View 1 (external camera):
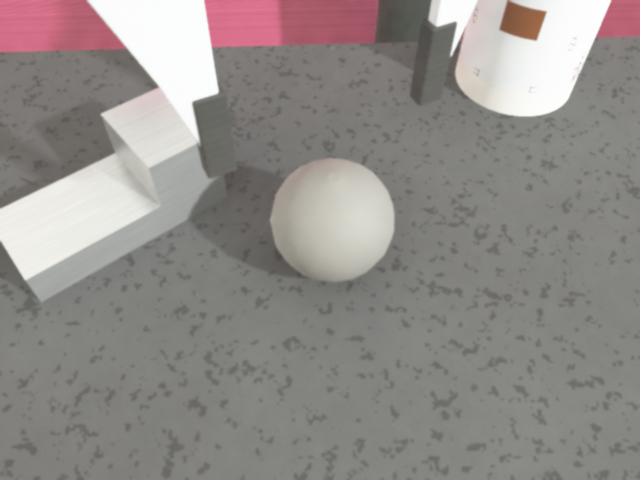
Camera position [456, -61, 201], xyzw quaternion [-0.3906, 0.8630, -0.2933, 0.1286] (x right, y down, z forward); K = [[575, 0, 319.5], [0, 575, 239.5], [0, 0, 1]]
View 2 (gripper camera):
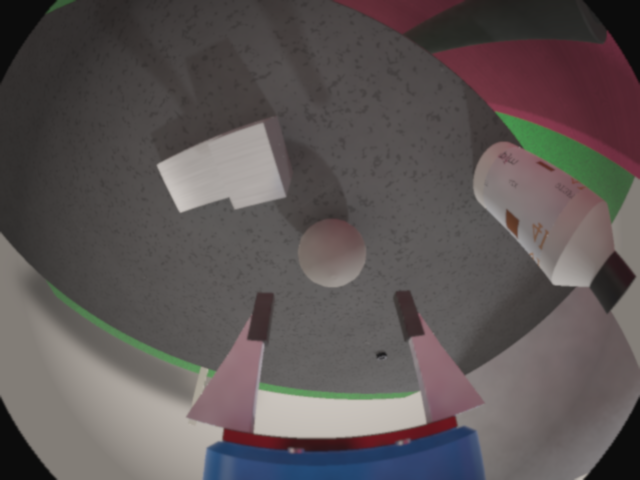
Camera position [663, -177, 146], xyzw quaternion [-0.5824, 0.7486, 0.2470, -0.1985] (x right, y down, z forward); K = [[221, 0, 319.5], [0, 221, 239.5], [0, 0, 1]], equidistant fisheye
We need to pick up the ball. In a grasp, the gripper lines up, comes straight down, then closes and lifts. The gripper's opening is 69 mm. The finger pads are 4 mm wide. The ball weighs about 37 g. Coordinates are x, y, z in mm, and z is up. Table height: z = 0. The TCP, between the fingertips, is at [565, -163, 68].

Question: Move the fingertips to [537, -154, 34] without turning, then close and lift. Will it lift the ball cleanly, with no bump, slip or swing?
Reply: No

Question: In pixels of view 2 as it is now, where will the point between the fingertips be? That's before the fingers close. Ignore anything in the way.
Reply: [329, 285]

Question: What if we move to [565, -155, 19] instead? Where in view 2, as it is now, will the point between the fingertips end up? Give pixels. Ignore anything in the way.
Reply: [320, 246]

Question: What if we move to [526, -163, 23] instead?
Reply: [341, 282]

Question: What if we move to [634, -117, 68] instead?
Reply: [202, 212]

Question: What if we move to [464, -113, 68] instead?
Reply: [304, 365]

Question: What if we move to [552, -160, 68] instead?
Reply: [335, 310]

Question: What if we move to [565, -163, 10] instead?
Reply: [330, 235]

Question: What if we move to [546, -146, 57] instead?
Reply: [315, 305]
